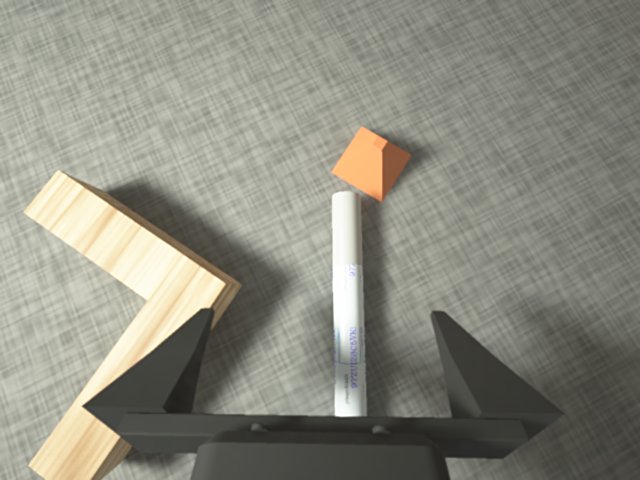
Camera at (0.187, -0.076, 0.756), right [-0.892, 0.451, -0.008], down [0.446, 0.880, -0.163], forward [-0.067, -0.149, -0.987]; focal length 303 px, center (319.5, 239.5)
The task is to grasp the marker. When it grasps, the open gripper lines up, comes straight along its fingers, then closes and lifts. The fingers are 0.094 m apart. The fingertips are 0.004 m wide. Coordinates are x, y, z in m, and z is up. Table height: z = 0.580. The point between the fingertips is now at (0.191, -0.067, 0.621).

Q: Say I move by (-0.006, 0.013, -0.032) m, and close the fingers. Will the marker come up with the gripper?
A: Yes

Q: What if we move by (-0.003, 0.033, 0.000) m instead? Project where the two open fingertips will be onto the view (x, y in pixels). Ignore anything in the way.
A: (252, 378) and (477, 382)

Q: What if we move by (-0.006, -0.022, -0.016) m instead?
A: (219, 262) and (408, 264)

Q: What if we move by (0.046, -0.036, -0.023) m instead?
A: (120, 285) and (302, 287)
